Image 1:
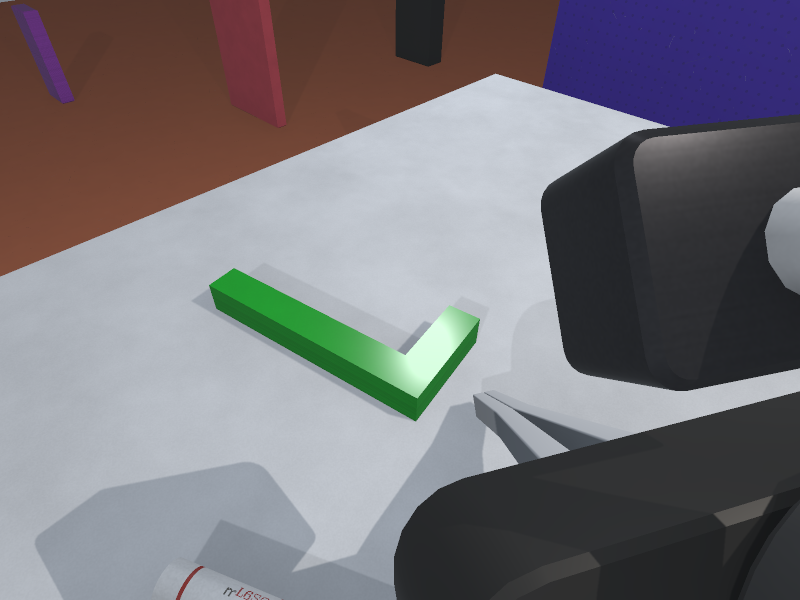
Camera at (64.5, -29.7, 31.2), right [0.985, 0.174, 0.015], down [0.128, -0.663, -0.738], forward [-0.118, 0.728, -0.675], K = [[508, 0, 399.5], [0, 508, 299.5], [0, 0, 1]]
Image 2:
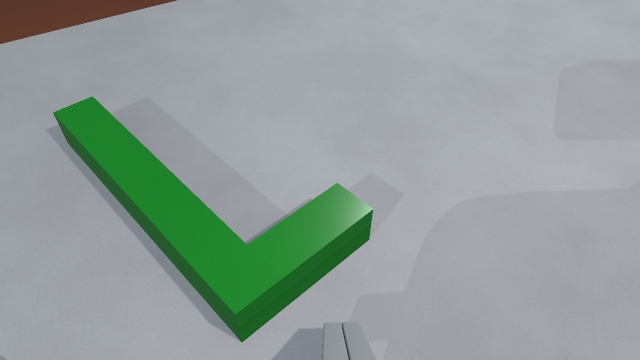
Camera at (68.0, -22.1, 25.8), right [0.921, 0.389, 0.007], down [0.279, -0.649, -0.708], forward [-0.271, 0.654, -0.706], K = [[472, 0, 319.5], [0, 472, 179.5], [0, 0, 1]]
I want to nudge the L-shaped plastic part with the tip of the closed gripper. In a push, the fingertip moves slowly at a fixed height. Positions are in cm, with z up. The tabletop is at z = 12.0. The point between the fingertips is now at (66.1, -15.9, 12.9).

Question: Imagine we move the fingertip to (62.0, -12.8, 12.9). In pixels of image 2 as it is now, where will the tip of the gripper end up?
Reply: (263, 219)

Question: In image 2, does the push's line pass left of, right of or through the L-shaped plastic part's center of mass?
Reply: Right of it

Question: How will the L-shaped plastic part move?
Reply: It slides, and turns counterclockwise by about 10° (seen from above).
